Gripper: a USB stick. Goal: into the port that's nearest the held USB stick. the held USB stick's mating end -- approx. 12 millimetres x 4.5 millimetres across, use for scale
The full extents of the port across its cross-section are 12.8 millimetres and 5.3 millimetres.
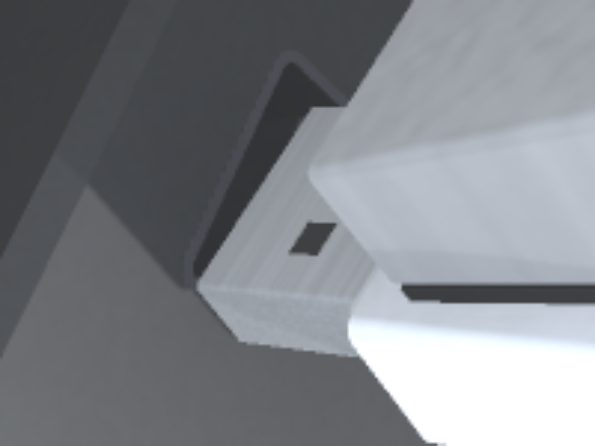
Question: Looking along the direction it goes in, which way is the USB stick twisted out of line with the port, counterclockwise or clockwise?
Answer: It's twisted 9.0° clockwise out of line.
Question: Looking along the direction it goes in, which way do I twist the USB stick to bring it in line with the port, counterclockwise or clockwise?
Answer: Twist it 9.0° counterclockwise.
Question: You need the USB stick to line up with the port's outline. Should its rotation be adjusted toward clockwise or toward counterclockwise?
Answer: It should be adjusted toward counterclockwise.
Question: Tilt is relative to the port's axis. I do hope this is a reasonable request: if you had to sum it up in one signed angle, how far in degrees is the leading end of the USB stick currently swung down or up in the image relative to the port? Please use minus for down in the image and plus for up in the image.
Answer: +3.9°
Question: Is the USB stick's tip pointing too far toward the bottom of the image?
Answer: No
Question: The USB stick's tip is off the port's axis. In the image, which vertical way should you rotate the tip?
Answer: Down
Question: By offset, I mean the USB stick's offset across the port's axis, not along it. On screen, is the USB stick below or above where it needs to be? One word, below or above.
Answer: below
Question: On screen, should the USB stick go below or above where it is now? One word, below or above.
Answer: above
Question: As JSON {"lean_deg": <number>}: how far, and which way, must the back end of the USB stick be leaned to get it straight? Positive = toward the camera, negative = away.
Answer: {"lean_deg": 2.9}
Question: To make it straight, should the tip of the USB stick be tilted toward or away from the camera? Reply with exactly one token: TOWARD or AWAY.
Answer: AWAY
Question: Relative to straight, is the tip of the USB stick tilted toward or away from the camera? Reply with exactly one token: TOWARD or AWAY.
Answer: TOWARD
